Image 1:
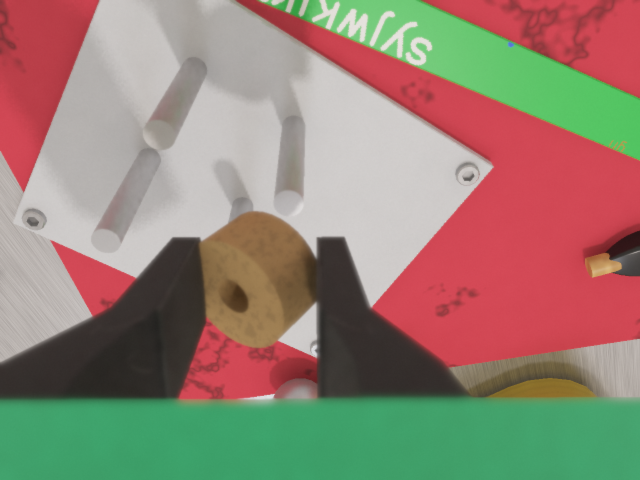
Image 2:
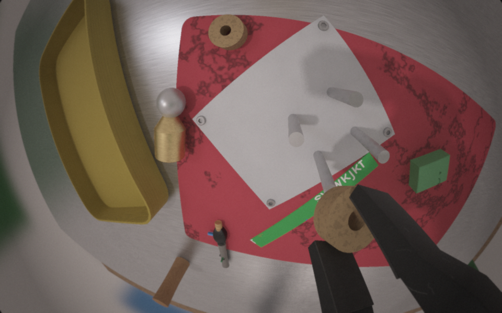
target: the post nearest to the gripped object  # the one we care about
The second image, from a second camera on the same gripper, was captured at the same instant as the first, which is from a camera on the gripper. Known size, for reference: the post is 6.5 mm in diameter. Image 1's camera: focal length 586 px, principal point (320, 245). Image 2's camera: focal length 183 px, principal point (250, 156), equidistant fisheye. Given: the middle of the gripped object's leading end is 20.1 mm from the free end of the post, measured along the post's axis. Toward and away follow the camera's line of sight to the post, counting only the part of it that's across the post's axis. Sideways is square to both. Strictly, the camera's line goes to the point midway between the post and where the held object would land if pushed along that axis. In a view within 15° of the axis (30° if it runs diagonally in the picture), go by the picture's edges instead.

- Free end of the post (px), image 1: (288, 203)
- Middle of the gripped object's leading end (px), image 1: (273, 262)
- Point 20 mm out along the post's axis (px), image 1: (284, 257)
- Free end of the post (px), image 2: (330, 190)
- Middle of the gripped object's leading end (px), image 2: (339, 214)
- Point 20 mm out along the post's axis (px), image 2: (339, 219)
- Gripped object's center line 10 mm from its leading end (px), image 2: (354, 219)
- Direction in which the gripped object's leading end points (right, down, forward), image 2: [-0.02, 0.14, 0.99]
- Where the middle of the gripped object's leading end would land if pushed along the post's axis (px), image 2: (330, 185)
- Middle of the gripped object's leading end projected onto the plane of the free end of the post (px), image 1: (278, 208)
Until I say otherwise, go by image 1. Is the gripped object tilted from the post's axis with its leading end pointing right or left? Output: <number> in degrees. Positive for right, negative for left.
33
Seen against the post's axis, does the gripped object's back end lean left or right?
Left
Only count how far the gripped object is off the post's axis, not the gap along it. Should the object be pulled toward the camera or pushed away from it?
pulled
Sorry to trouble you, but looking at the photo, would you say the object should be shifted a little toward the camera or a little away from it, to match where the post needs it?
toward
